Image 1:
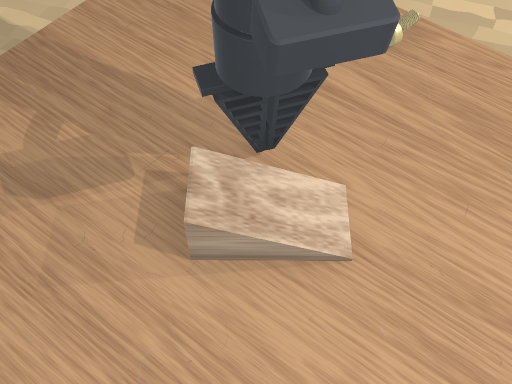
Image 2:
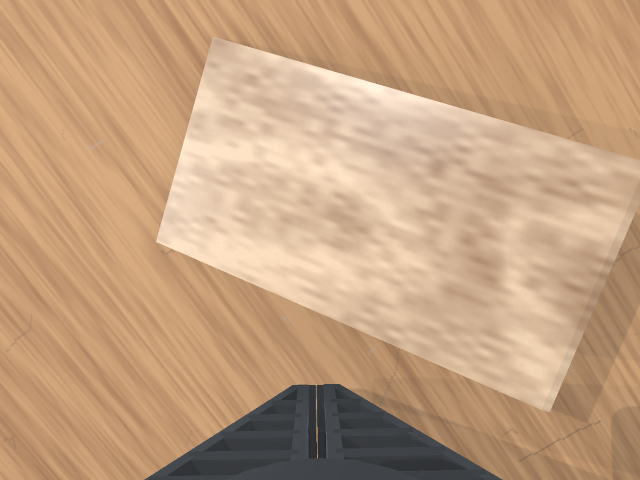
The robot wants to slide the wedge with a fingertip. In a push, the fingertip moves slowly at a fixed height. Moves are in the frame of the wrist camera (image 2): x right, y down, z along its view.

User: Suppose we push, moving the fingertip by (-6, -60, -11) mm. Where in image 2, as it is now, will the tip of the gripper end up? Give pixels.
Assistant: (291, 186)

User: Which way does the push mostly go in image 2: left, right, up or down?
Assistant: up

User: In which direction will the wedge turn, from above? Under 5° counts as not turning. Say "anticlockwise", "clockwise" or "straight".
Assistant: clockwise
